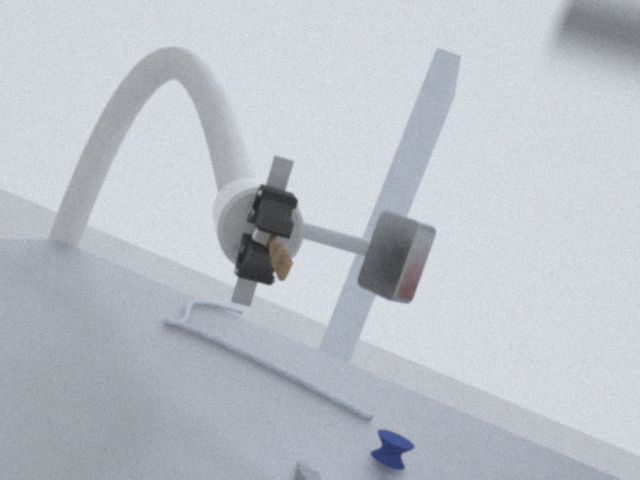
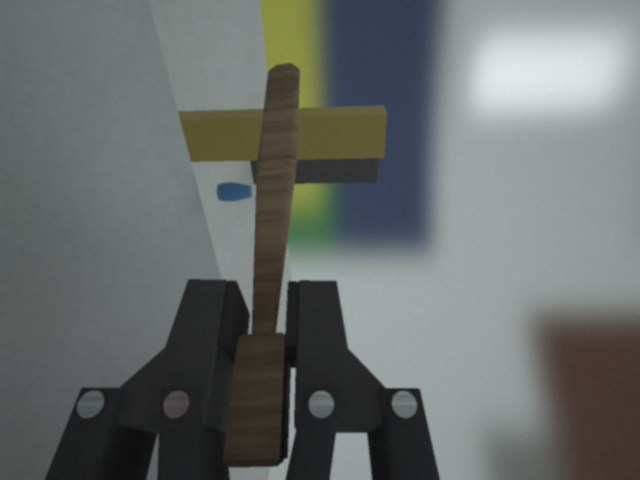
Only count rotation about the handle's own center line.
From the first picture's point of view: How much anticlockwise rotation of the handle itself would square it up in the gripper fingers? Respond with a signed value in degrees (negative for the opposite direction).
9

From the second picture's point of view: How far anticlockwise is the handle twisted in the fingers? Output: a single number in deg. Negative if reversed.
9

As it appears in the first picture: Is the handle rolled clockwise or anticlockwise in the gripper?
Clockwise

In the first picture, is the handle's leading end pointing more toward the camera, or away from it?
Toward
